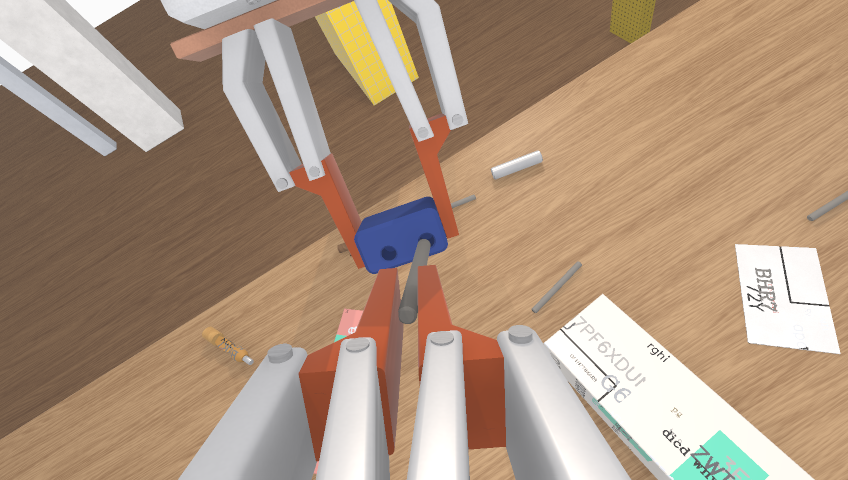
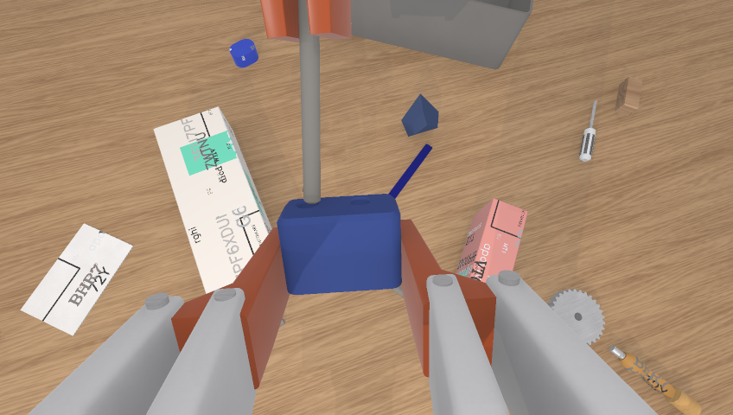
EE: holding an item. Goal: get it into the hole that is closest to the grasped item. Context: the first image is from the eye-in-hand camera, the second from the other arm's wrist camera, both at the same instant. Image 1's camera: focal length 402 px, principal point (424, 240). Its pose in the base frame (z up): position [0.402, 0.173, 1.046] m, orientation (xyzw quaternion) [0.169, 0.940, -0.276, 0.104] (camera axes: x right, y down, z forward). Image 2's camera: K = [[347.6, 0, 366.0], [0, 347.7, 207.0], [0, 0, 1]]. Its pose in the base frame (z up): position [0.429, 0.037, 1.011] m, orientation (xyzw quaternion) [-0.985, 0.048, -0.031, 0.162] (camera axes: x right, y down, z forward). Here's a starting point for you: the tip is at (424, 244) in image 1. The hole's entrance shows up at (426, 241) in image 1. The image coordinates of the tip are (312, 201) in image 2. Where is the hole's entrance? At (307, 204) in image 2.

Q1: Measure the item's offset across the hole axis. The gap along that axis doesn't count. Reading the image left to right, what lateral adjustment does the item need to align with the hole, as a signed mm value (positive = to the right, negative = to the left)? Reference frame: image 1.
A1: +1 mm
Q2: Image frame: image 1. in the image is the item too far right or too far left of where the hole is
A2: too far left
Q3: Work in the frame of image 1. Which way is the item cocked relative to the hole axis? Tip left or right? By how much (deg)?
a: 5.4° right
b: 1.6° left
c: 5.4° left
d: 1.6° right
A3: a
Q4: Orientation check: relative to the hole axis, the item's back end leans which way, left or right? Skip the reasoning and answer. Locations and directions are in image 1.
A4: left
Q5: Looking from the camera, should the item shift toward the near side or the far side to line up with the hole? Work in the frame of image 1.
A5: Near side
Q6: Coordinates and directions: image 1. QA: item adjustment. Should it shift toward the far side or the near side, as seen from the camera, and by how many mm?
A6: Near side, 1 mm
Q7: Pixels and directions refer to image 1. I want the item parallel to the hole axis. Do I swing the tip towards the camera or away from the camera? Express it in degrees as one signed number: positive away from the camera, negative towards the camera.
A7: +0.3
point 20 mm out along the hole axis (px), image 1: (428, 257)
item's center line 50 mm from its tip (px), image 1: (411, 295)
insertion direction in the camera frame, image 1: [-0.02, -0.30, 0.95]
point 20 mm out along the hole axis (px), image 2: (300, 144)
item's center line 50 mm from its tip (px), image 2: (309, 36)
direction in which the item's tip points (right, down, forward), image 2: [-0.04, 0.93, 0.37]
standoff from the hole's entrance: 0 mm
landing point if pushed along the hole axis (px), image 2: (312, 202)
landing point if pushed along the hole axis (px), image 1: (424, 244)
